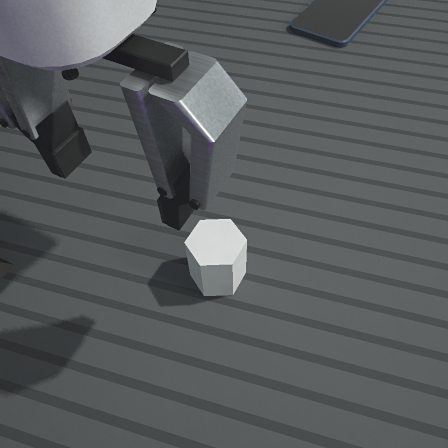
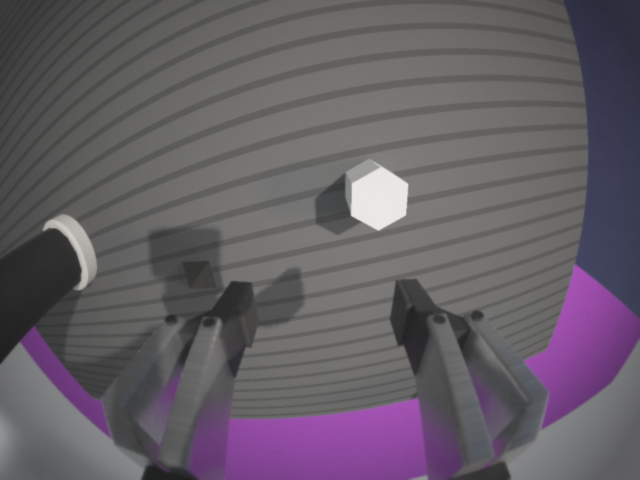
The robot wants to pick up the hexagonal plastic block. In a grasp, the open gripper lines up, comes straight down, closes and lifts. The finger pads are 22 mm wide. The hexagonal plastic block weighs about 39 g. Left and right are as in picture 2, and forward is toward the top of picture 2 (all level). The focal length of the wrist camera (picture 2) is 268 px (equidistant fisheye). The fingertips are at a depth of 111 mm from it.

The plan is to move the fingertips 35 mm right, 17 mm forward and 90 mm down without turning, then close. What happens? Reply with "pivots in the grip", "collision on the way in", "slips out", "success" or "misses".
success
